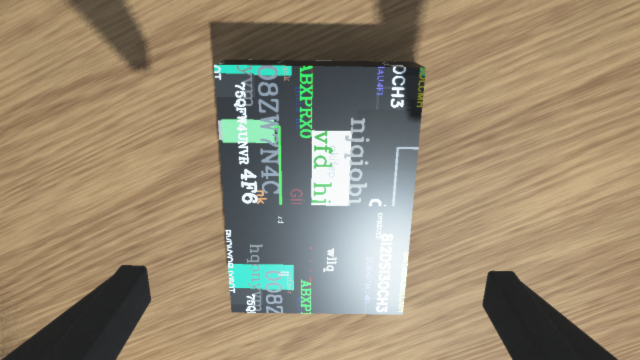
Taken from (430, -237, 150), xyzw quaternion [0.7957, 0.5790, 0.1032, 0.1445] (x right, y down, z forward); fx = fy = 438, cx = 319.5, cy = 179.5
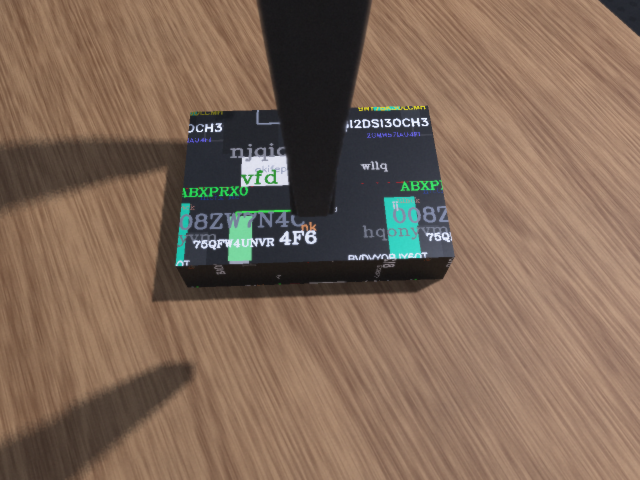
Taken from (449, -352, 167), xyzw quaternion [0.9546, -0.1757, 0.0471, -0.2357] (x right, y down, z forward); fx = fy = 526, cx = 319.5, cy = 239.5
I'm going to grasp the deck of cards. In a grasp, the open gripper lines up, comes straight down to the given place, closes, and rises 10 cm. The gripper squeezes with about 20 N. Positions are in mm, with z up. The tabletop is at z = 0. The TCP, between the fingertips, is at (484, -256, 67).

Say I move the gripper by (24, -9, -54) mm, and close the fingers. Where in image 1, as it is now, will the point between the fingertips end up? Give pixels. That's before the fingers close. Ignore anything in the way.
(316, 259)

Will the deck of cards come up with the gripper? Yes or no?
Yes

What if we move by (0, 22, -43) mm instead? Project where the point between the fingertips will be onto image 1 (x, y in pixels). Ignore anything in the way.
(384, 188)
